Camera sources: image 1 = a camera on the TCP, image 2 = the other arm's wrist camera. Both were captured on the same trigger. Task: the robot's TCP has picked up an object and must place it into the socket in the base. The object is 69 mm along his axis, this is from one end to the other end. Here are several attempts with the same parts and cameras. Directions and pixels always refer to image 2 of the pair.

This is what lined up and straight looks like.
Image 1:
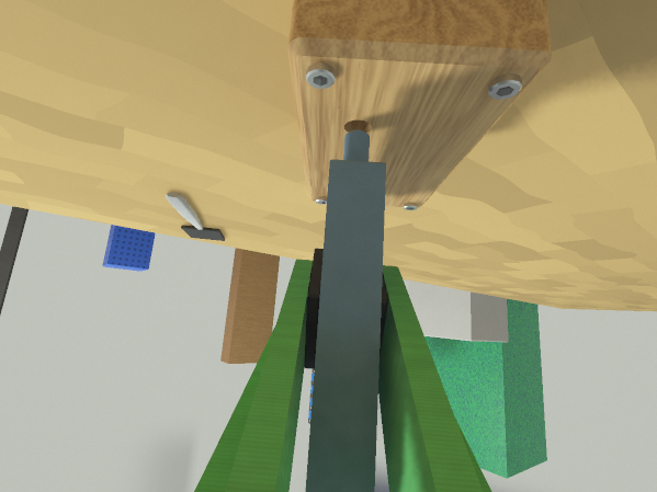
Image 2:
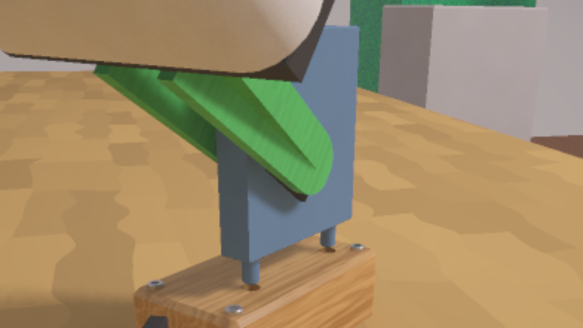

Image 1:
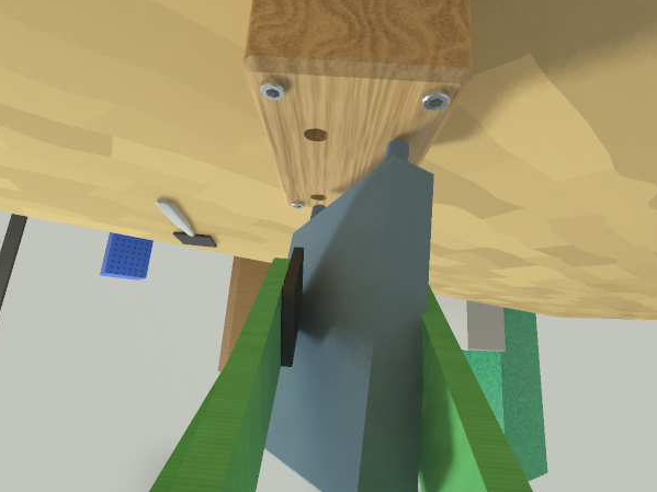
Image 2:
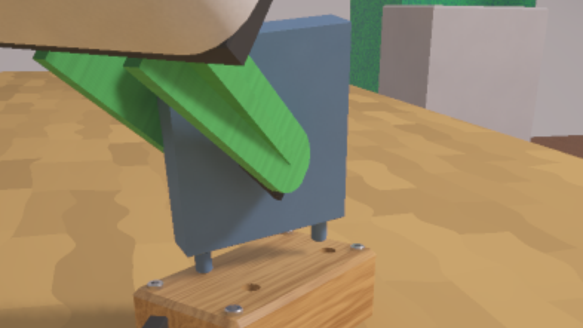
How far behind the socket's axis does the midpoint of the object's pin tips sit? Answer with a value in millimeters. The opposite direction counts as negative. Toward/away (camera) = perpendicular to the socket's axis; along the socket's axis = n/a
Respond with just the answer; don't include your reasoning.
+4.8
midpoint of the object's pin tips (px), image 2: (263, 254)
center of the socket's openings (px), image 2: (292, 267)
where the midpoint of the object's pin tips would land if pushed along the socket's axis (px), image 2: (263, 262)
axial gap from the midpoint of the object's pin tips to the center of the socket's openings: 2.8 mm
